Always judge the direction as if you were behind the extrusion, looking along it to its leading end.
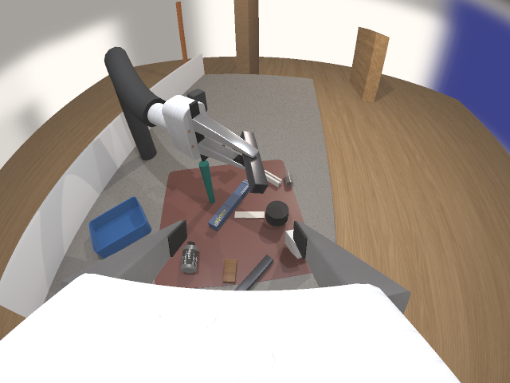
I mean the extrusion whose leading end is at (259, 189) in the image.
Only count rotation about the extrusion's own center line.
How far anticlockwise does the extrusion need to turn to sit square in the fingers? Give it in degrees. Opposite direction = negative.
-19
